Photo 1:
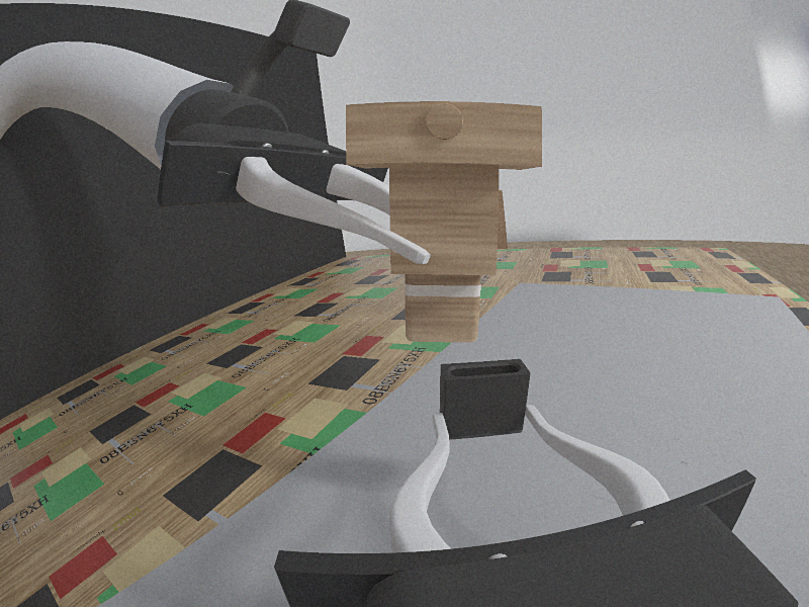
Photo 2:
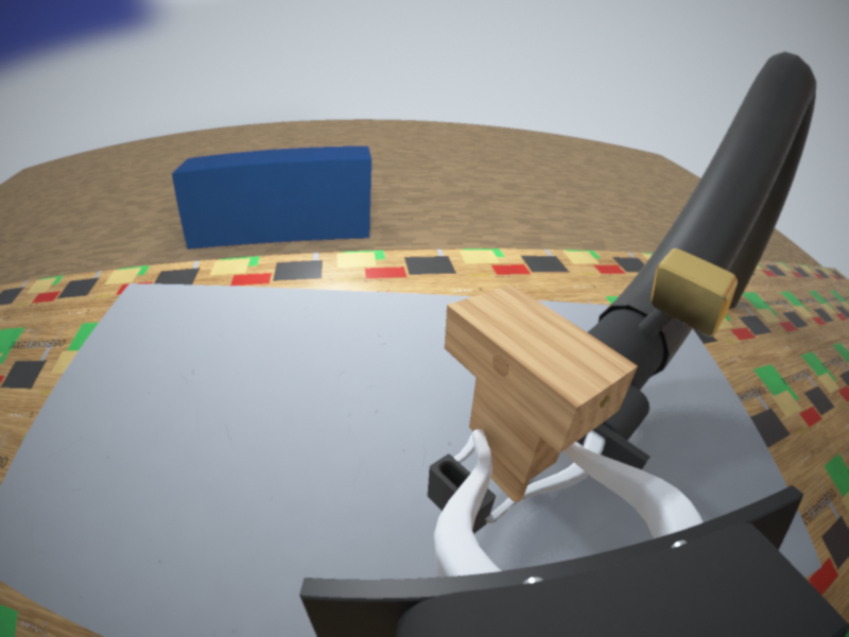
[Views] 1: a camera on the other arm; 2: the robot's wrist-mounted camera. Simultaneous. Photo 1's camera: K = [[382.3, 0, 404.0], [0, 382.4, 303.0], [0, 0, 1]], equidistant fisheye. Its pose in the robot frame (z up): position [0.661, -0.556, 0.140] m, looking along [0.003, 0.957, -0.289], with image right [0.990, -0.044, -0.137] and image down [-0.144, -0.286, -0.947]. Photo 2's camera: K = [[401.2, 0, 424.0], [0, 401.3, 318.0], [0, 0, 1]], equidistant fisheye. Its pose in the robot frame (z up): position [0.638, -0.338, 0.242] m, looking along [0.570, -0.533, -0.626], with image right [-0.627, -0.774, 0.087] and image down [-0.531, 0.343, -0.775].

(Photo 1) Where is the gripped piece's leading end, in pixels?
(441, 339)

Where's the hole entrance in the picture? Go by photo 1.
(485, 369)

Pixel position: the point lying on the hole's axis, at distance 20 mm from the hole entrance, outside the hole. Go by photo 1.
(487, 322)

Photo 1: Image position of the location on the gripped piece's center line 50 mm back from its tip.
(443, 198)

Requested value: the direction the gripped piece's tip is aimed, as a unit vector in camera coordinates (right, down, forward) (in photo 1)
[0.01, 0.95, 0.30]

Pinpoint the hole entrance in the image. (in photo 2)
(462, 481)

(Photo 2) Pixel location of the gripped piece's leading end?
(501, 481)

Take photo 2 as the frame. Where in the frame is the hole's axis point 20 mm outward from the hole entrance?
(466, 457)

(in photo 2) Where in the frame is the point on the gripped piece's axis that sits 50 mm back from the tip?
(522, 402)

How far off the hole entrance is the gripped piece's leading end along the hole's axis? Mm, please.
16 mm

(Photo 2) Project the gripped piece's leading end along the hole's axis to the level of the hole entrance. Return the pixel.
(495, 500)

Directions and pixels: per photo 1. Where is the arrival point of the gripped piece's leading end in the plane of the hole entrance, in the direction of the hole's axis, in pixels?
(441, 377)

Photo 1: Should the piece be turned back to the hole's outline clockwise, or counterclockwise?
counterclockwise

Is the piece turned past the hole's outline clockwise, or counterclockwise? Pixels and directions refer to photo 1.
clockwise

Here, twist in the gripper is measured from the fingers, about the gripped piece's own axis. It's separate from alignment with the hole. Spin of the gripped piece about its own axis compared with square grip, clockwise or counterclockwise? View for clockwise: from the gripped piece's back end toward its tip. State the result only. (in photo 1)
counterclockwise

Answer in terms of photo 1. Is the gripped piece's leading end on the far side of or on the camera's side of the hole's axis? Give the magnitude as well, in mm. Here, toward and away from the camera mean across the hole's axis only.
camera's side, 8 mm

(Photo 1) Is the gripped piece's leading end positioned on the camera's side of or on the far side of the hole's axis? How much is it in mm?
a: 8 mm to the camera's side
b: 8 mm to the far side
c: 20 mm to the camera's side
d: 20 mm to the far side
a

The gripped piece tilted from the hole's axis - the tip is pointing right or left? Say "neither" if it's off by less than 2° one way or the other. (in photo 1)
neither

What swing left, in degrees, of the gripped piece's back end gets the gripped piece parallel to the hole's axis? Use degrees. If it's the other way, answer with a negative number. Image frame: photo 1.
1

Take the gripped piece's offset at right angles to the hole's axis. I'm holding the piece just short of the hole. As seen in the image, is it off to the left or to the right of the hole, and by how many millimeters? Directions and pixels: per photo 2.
To the right, 18 mm
